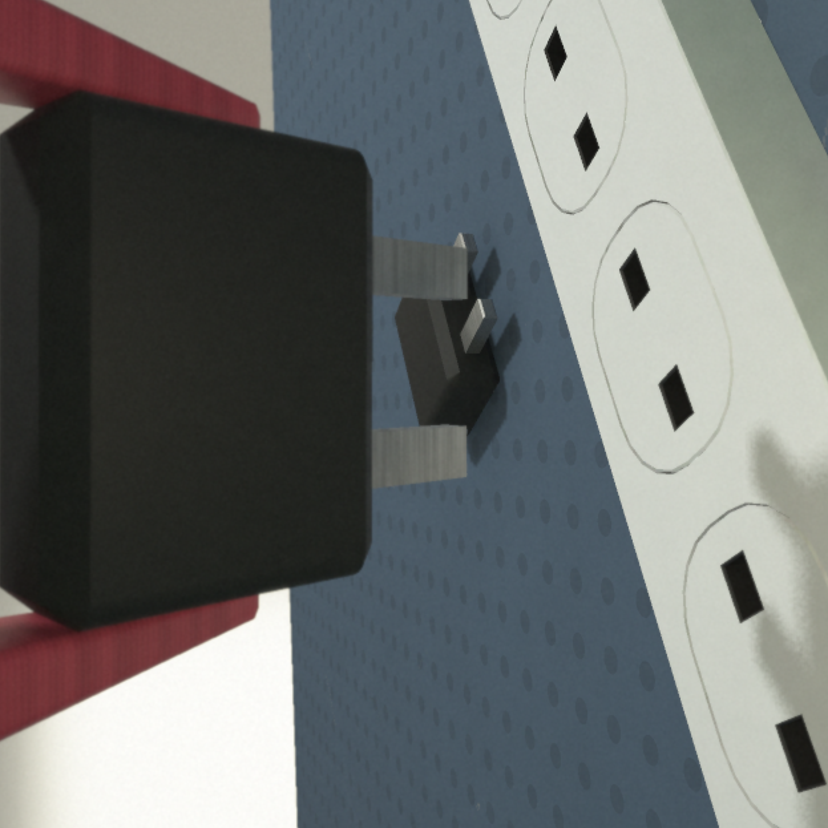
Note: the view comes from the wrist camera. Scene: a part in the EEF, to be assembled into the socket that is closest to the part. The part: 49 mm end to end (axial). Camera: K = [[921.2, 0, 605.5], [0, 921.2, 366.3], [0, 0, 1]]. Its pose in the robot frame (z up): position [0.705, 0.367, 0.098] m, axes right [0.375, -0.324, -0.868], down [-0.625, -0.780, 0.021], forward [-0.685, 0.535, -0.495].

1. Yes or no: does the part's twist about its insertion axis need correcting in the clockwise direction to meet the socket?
No
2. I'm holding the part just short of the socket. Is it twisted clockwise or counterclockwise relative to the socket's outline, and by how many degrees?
Clockwise, 32 degrees.
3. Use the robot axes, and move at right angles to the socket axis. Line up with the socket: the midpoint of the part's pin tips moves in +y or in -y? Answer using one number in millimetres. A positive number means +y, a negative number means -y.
10.2
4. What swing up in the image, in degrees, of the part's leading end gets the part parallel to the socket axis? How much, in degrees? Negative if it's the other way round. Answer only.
1
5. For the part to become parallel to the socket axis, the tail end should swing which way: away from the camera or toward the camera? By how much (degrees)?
away, 21°
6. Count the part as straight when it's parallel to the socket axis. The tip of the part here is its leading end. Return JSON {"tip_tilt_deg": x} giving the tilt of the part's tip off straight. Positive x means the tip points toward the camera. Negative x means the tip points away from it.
{"tip_tilt_deg": -21}
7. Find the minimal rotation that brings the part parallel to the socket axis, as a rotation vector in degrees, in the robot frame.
[-12, -17, 0]
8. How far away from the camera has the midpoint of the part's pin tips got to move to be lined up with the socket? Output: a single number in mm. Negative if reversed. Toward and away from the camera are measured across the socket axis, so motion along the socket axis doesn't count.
12.1
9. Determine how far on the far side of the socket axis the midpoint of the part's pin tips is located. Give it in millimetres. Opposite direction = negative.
-12.1
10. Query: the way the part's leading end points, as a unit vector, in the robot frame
[-0.29, 0.21, -0.93]
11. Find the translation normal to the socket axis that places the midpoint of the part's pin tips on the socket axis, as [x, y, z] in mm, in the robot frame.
[-7.3, 10.2, 0.0]
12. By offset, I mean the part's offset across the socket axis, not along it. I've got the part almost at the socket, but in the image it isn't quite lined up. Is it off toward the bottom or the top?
bottom
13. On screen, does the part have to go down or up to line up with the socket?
Up
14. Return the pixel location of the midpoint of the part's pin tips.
[458, 362]
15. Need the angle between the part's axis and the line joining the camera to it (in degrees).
48°
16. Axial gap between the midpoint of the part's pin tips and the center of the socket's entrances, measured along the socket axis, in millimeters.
36.9 mm
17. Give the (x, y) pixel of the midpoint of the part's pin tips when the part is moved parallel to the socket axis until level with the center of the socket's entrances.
[699, 357]
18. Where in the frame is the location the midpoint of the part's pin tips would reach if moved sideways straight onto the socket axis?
[426, 338]
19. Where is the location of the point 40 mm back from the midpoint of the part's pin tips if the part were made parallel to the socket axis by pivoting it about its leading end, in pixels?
[94, 369]
